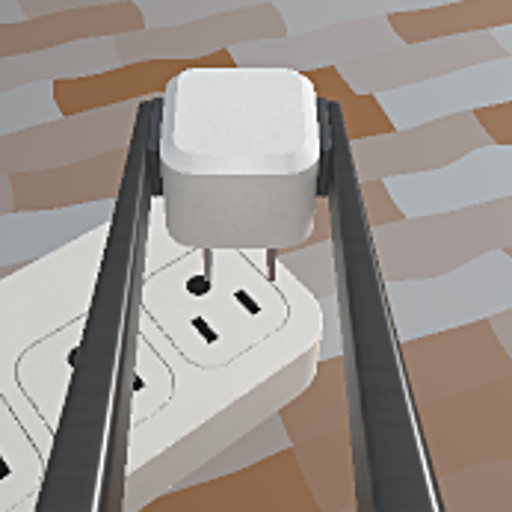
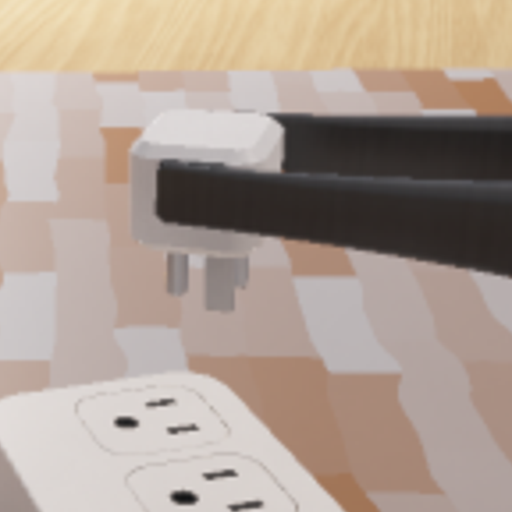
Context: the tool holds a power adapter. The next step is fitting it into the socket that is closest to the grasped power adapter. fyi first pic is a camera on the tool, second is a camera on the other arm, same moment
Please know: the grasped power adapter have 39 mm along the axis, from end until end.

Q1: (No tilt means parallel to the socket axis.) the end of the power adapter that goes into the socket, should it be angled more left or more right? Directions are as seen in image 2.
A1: left

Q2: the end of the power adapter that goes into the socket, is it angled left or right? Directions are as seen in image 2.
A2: right

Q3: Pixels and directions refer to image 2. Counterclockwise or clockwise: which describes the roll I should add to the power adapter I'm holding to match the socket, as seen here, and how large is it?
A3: Counterclockwise, 38°.

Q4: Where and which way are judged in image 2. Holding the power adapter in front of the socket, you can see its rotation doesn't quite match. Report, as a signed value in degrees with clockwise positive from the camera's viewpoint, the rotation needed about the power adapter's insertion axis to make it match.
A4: -38 degrees

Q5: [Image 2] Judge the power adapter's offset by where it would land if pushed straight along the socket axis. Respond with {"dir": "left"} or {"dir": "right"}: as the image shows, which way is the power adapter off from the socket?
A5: {"dir": "right"}

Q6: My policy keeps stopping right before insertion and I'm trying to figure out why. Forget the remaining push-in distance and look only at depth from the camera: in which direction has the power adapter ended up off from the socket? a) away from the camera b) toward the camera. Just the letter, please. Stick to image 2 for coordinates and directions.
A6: a
